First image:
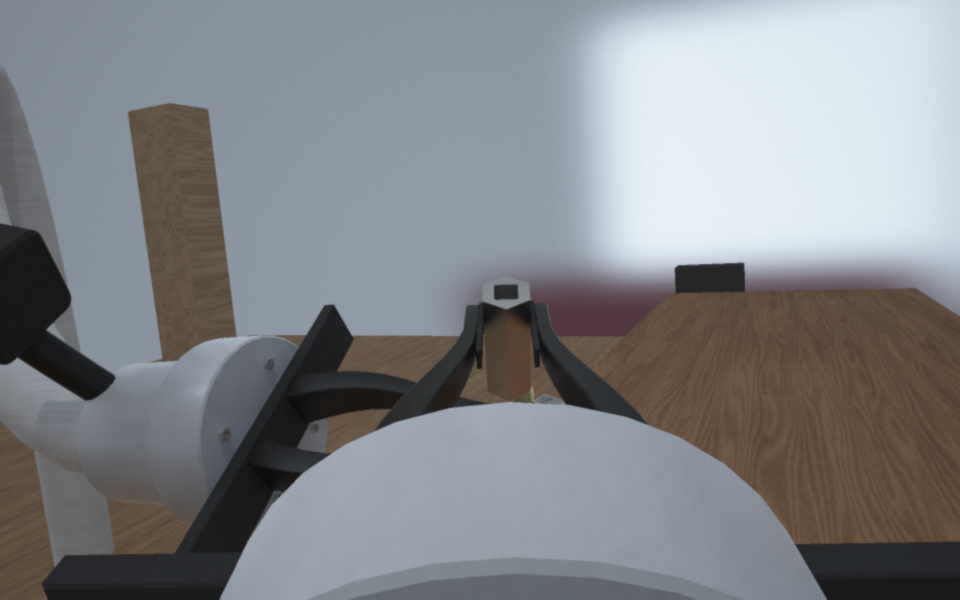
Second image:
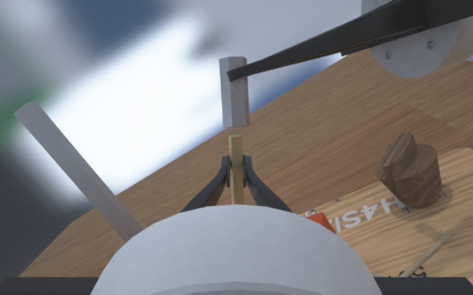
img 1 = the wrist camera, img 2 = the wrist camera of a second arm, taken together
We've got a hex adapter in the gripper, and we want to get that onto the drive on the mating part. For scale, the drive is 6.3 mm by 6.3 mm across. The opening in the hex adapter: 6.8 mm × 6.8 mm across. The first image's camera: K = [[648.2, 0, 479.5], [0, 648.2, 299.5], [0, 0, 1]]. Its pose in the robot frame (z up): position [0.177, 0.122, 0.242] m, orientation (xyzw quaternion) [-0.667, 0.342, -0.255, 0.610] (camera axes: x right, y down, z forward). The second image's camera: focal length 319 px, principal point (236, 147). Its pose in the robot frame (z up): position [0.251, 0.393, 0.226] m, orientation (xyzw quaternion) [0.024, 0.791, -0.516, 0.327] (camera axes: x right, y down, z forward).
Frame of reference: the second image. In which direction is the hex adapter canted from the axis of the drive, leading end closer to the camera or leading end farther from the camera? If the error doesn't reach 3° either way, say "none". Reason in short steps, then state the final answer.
If it were straight, the hex adapter would be seen about 83° from end-on
It's seen about 87° from end-on
Its tail end leans 87 - 83 = 4° farther from the camera, so its leading end points closer to the camera
=> Closer
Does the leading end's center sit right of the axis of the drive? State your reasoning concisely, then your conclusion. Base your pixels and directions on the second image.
Leading end at (236, 126), drive at (235, 135)
Gap along the axis ≈ 5.9 mm
Pushed straight on, it lands at (237, 136)
Its miss has a component of 1.9 px right
Scale that way ≈ 1.8 px/mm
Offset = 1.9 / 1.8 = 1.1 mm
=> Yes
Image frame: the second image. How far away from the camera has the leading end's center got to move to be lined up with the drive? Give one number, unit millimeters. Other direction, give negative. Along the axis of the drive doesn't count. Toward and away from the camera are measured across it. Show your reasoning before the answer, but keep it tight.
The second image: leading end at (236, 126), drive at (235, 135)
The first image: leading end at (508, 383), drive at (523, 395)
Let g be the gap along the axis, d the offset away from the second image's camera, and s the offset to the right in the second image
s ≈ 1.1 mm
In the second image it looks 5.2 mm out along the axis: 0.99 g + 0.15 d = 5.2
In the first image it looks -4.3 mm across the axis (right is positive): 0.97 d - 0.25 s = -4.3
Solving: g = 5.9 mm, d = -4.1 mm
=> +4.1
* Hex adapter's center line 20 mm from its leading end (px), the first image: (507, 335)
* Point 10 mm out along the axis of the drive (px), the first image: (521, 372)
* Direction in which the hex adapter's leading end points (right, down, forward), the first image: [0.05, 0.78, 0.62]
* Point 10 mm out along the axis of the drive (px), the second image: (234, 118)
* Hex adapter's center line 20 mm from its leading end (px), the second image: (234, 89)
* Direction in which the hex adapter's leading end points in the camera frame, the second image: [0.06, 0.99, 0.12]
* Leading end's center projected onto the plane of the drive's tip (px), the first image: (510, 396)
